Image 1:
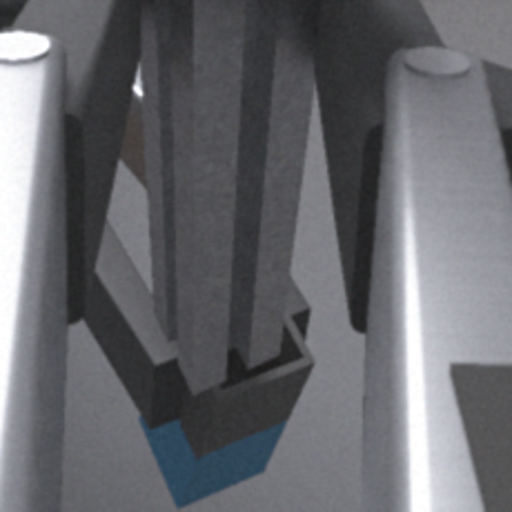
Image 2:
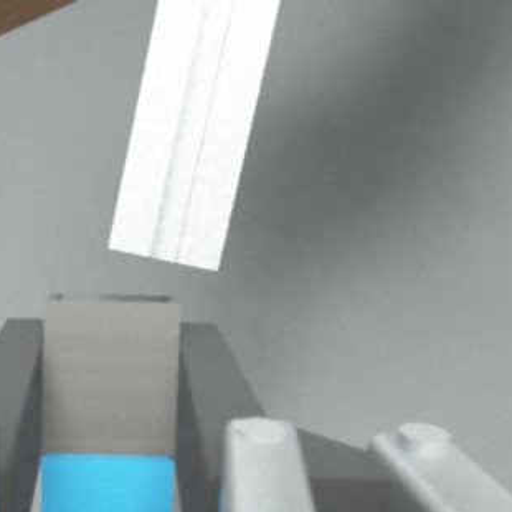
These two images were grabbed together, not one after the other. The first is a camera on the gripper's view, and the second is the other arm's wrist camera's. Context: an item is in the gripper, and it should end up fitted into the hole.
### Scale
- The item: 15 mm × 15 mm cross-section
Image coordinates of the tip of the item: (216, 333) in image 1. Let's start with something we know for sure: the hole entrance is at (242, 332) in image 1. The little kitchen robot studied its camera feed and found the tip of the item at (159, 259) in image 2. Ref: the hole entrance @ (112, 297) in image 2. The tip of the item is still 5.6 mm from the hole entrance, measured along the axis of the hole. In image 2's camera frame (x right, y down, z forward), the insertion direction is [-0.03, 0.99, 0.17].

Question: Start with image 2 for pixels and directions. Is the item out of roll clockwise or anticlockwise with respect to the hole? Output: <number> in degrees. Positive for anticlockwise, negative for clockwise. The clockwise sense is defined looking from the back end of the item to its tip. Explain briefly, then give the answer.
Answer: Across its tip, its midline runs from (108, 248) to (210, 269)
Matched to the hole, that would run from (108, 248) to (210, 269)
So it's rolled about 0°
Answer: 0

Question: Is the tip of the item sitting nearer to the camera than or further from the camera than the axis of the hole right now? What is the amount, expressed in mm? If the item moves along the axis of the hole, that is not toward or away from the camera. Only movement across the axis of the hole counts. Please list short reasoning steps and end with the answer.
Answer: Image 2: tip at (159, 259), hole at (112, 297)
Image 1: tip at (216, 333), hole at (242, 332)
Let g be the gap along the axis, d the offset away from image 2's camera, and s the offset to the right in image 2
s ≈ 6.6 mm
In image 2 it looks 5.7 mm out along the axis: 1.0 g + 0.06 d = 5.7
In image 1 it looks -3.9 mm across the axis (right is positive): 0.69 d - 0.72 s = -3.9
Solving: g = 5.6 mm, d = 1.2 mm
Answer: further, 1.2 mm

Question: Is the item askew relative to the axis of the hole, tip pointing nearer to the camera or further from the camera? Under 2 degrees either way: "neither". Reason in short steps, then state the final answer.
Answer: If it were straight, the item would be seen about 89° from end-on
It's seen about 90° from end-on
Its back end leans 90 - 89 = 1° further from the camera, so its tip points nearer to the camera
Answer: neither
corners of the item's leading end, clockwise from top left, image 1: (153, 313), (237, 276), (279, 354), (193, 395)
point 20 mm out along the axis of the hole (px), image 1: (267, 267)
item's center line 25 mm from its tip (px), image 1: (218, 258)
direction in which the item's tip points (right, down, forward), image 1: [-0.03, 0.66, 0.75]
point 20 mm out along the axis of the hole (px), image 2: (116, 153)
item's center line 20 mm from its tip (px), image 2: (190, 117)
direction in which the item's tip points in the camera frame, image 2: [-0.20, 0.97, 0.16]
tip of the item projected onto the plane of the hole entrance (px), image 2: (158, 298)
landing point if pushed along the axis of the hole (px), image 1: (210, 351)
